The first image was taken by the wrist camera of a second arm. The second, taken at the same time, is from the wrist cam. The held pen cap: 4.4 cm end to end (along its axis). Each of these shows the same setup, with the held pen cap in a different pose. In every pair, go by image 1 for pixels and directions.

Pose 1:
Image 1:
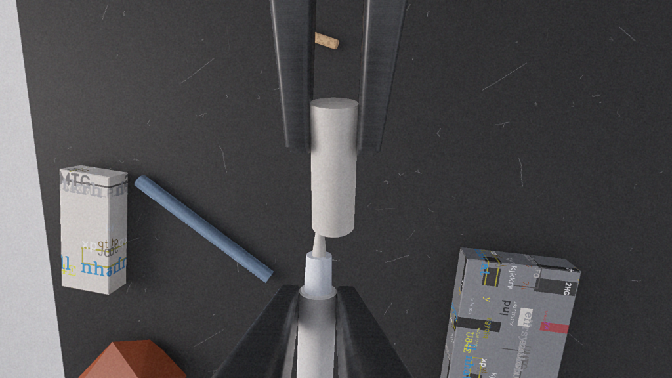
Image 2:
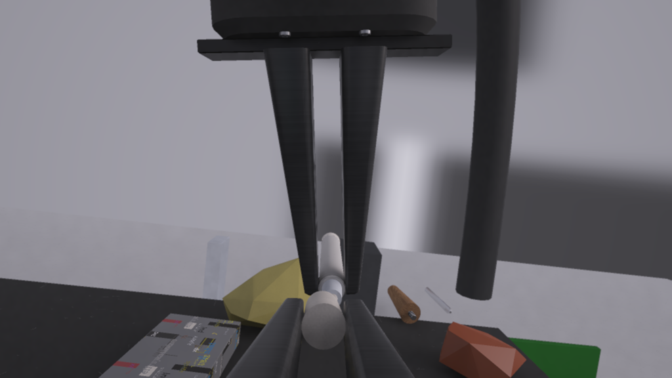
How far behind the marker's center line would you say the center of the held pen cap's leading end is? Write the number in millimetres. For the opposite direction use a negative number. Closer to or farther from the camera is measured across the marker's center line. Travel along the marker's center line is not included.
-0.1
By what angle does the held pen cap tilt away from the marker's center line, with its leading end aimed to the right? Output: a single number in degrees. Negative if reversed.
2
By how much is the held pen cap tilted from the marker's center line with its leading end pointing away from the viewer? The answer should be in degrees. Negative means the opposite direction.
15
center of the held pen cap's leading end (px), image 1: (333, 226)
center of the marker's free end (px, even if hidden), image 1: (319, 231)
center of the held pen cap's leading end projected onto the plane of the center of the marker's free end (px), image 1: (332, 231)
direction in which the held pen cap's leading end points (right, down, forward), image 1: [-0.01, 0.90, 0.43]

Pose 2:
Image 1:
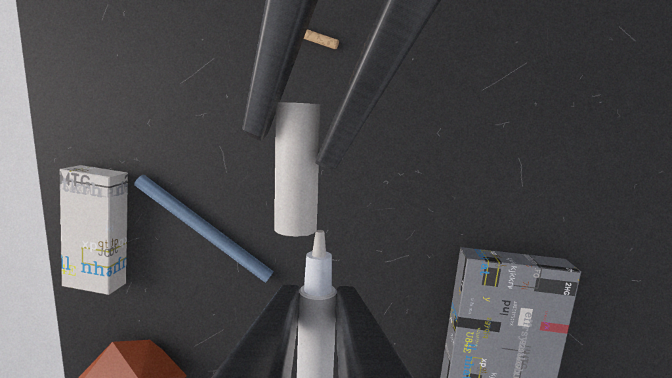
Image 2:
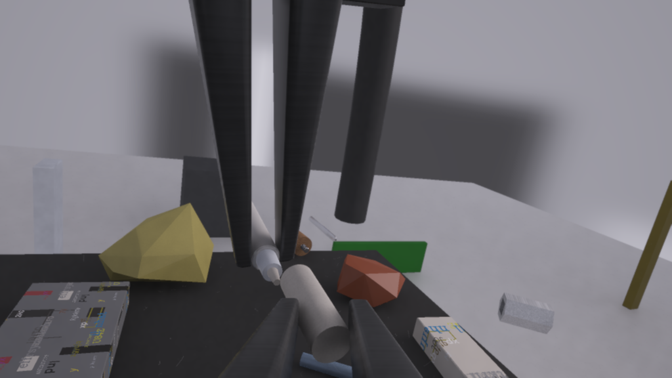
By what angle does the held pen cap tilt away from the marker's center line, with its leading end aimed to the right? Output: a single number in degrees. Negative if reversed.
0
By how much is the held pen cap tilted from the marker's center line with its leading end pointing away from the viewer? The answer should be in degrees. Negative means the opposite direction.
0
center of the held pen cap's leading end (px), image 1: (295, 230)
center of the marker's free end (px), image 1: (319, 231)
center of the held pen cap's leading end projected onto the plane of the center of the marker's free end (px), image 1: (295, 230)
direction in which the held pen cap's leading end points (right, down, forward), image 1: [-0.04, 0.98, 0.19]

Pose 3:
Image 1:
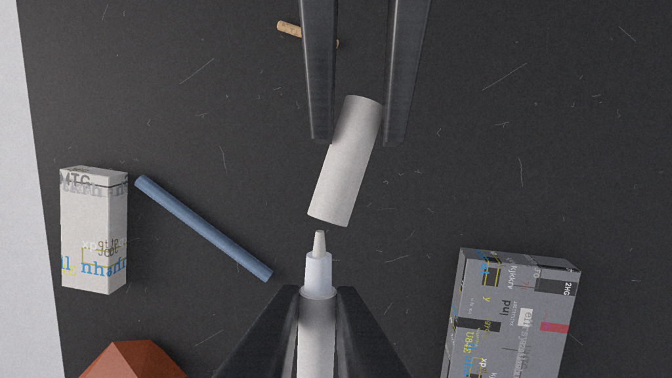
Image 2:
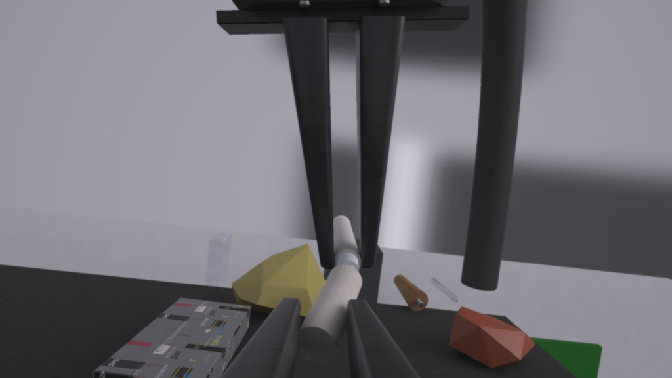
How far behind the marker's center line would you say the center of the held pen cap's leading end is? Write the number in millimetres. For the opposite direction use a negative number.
0.3
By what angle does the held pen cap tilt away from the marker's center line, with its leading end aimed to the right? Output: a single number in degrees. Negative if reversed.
-16
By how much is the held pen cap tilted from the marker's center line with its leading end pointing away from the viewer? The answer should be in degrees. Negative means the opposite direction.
-12
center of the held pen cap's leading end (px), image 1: (326, 220)
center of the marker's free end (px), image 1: (319, 231)
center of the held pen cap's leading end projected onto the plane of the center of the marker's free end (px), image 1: (326, 231)
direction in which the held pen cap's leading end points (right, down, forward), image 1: [-0.31, 0.95, -0.03]

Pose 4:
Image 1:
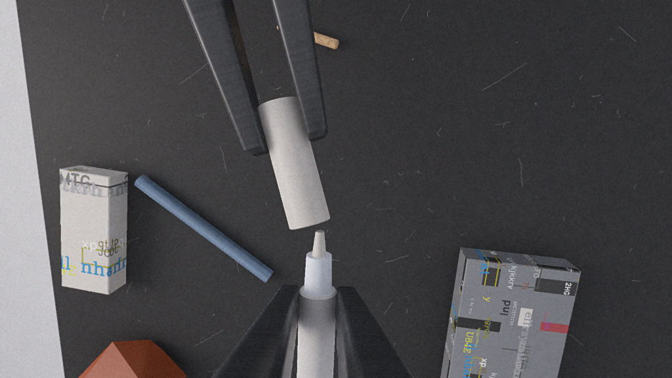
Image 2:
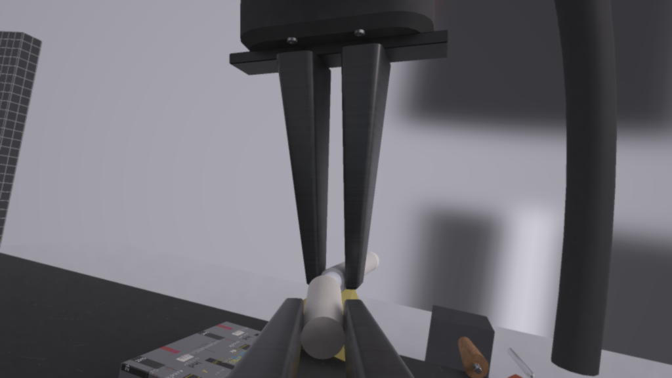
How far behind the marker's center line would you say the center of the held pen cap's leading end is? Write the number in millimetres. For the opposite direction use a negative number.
0.4
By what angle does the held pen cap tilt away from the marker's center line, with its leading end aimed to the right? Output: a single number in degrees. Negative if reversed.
17
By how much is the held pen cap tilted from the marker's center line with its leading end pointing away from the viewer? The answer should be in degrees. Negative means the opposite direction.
-10
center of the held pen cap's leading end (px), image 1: (310, 223)
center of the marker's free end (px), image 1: (319, 231)
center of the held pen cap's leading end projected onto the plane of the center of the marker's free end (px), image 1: (310, 230)
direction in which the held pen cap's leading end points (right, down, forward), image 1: [0.26, 0.97, 0.02]

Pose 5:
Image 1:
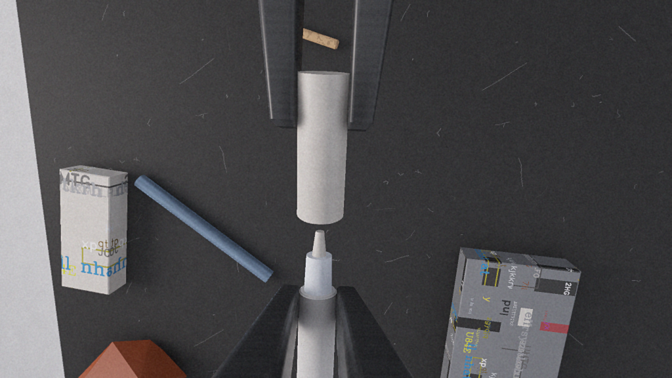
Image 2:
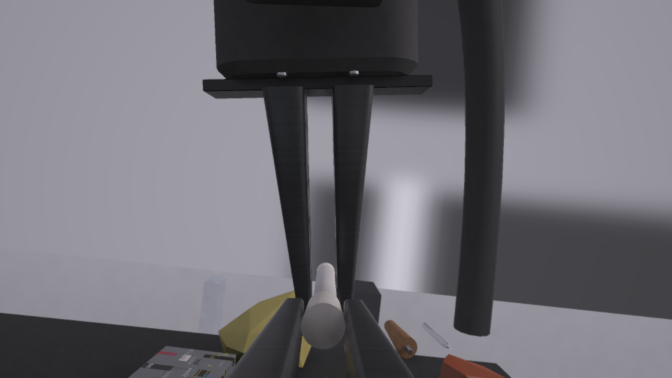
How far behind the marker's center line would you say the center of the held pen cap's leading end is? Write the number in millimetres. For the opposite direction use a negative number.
-11.5
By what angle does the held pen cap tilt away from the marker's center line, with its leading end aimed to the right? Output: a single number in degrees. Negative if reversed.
0
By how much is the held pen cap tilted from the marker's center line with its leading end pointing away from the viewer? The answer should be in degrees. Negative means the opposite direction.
9
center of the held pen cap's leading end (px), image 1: (320, 214)
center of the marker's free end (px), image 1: (319, 231)
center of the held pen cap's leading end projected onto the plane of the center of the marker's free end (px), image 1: (319, 241)
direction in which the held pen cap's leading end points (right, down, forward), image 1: [-0.04, 0.94, 0.35]
